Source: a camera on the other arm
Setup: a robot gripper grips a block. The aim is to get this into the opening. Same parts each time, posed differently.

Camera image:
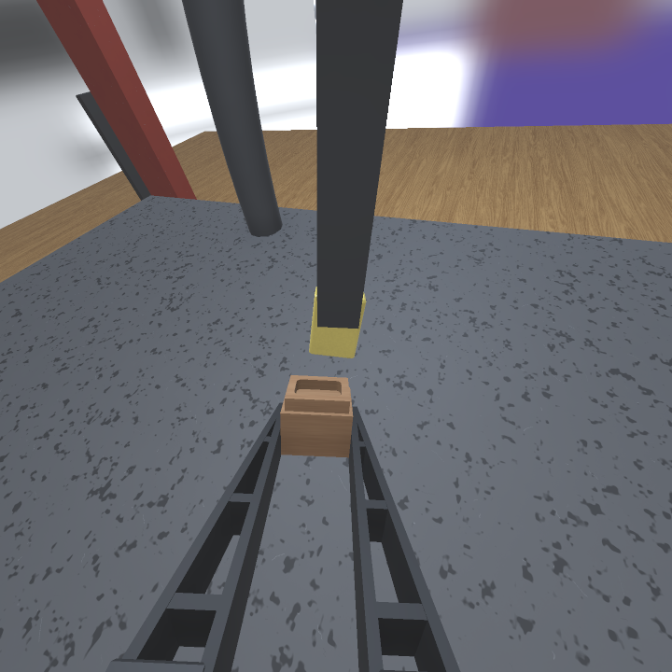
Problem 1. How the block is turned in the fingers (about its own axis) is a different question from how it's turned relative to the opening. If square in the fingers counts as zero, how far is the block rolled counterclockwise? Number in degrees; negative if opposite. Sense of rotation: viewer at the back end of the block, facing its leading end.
0.4

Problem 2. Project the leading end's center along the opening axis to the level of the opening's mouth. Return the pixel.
(329, 385)

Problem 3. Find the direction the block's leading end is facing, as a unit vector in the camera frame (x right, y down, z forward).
[-0.13, 0.84, 0.53]

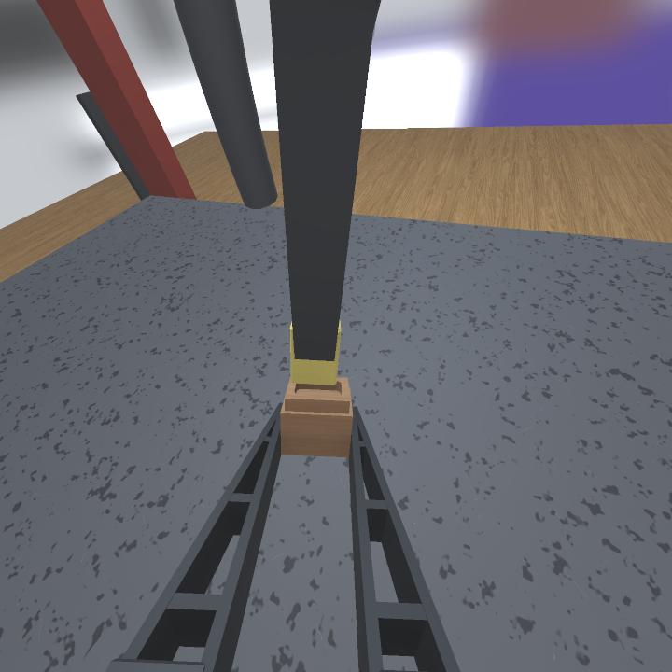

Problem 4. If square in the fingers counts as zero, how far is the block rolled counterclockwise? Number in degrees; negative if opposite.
0.0

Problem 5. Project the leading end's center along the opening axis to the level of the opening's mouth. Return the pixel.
(313, 388)

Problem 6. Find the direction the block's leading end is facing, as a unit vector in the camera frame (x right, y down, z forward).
[-0.06, 0.86, 0.51]

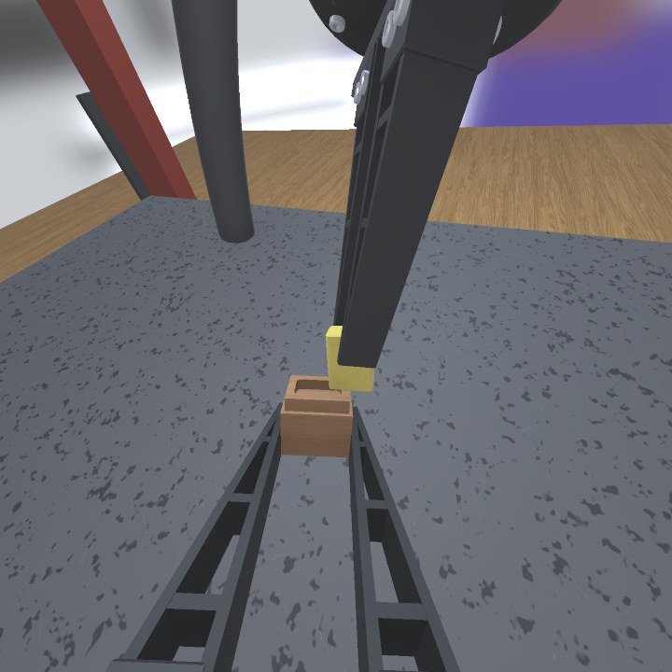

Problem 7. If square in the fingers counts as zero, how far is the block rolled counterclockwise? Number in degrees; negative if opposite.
-18.7

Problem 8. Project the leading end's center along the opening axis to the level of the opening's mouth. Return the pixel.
(351, 387)

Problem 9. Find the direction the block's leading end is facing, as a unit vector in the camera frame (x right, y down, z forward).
[0.05, 0.91, 0.41]

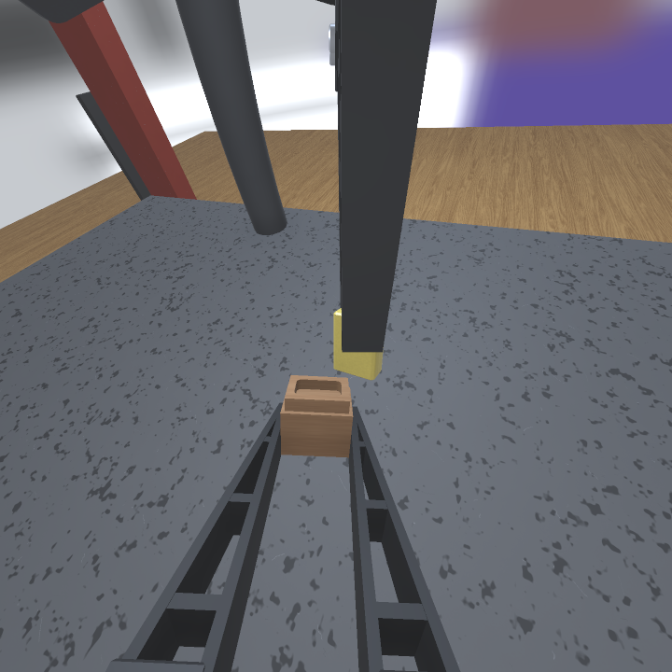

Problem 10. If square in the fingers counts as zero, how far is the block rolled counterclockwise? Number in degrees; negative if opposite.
-29.2

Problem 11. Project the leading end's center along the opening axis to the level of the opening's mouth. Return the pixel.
(355, 388)

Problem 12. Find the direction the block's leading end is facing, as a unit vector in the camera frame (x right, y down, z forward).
[0.00, 0.90, 0.43]
